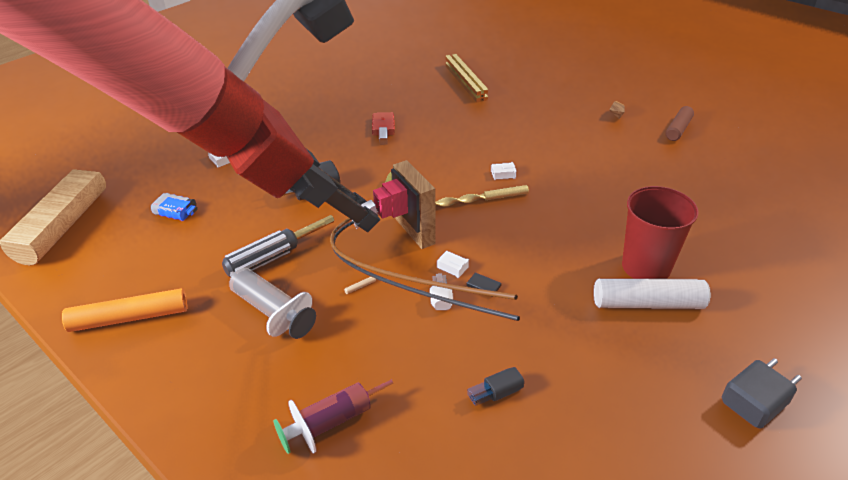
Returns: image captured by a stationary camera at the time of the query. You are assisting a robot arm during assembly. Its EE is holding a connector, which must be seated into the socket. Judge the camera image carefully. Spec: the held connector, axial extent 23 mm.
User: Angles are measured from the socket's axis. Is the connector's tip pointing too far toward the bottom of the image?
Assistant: No

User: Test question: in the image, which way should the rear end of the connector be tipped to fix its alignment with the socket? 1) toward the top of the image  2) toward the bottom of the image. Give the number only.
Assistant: 1

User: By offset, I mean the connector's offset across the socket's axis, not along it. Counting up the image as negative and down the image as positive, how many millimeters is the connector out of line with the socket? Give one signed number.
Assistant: +2.1 mm

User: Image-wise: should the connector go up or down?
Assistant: Up

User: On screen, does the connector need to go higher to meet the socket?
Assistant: Yes

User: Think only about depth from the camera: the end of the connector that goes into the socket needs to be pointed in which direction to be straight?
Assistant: Away from the camera

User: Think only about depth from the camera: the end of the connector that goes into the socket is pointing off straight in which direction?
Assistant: Toward the camera
